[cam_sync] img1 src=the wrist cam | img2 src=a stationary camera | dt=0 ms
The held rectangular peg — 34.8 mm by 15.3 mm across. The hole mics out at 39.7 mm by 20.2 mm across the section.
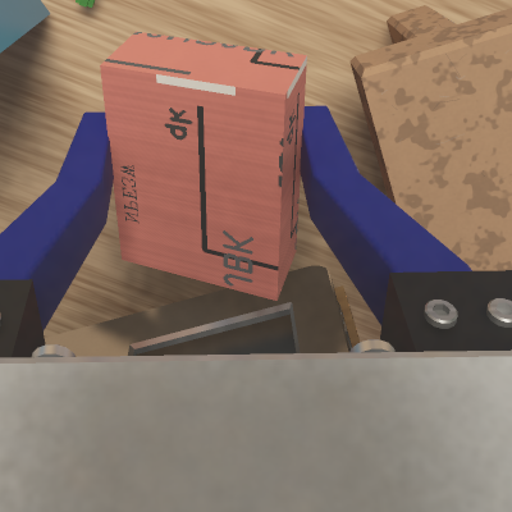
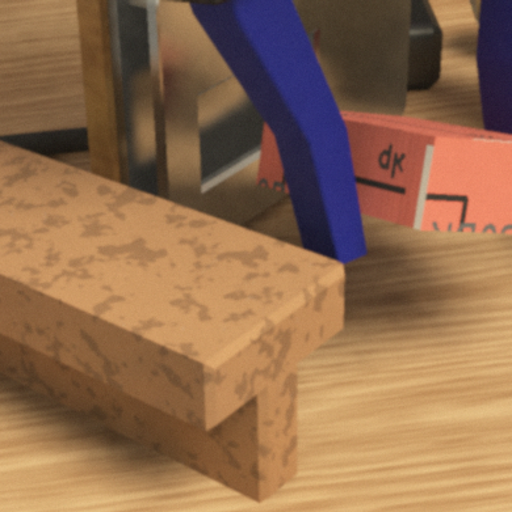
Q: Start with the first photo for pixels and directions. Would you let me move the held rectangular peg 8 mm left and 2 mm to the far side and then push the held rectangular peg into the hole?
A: No. Tilt the held rectangular peg's rear end 13.7° left and 17.1° to the far side, pivoting on its leading end. Turn it 21.4° counterclockwise, as seen from its rear end. Then make that move, and push it straight in.
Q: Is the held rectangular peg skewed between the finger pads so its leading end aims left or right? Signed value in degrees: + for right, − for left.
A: 0.0
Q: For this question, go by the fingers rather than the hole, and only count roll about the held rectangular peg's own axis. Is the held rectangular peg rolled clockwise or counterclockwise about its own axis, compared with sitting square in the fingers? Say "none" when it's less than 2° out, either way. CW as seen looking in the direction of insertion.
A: clockwise
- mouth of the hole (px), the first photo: [208, 352]
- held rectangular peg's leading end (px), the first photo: [208, 255]
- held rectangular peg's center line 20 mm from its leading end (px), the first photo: [206, 181]
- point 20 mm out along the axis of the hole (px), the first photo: [179, 279]
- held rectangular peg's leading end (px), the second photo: [334, 149]
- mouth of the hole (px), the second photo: [262, 108]
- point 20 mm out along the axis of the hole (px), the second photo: [341, 131]
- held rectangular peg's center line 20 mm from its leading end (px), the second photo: [400, 164]
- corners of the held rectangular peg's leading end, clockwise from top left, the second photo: [267, 104], [408, 117], [396, 191], [256, 184]
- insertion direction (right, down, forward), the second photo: [-0.73, -0.32, 0.60]
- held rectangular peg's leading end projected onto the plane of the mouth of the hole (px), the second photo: [238, 121]
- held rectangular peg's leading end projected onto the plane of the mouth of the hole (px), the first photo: [242, 344]
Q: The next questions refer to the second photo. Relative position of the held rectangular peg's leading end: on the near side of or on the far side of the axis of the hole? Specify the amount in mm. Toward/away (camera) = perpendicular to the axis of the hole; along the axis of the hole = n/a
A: 7 mm to the near side
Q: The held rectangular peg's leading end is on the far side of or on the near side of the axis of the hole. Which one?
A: near side
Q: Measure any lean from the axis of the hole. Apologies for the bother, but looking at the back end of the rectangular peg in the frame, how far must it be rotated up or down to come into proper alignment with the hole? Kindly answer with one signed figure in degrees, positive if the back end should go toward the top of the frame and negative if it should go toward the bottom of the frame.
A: -2.6°
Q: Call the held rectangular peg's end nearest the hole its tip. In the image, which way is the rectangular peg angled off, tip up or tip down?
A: Tip down
